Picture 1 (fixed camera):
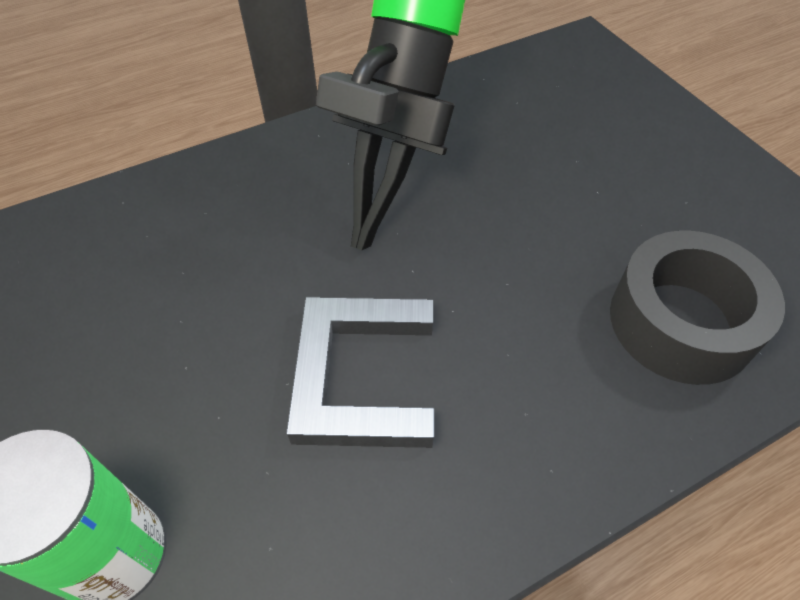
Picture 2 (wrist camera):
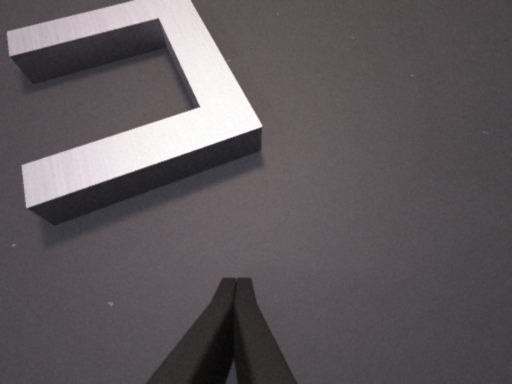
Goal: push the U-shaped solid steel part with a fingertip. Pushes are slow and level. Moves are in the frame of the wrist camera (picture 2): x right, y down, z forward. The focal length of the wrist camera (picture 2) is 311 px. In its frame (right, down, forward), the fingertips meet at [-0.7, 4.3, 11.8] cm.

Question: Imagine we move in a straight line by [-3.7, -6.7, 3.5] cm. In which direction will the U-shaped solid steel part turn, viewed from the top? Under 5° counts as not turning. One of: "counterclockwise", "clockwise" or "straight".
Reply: straight

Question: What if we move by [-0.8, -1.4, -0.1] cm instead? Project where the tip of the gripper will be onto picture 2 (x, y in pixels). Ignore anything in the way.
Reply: [216, 267]
